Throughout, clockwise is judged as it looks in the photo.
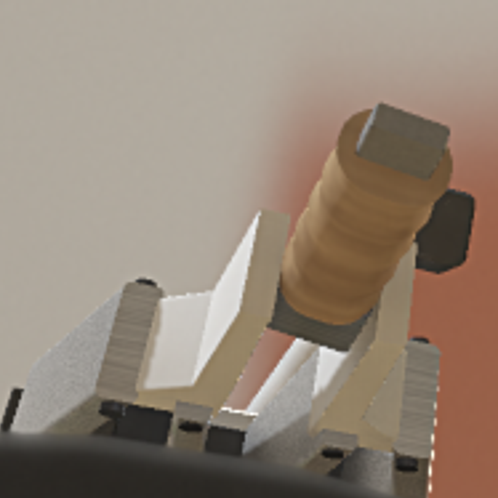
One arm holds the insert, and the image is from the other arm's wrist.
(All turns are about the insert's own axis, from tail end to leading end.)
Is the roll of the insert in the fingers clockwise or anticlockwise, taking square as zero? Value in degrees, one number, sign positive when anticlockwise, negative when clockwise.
-7

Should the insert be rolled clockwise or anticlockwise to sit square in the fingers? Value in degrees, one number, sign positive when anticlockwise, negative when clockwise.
+7
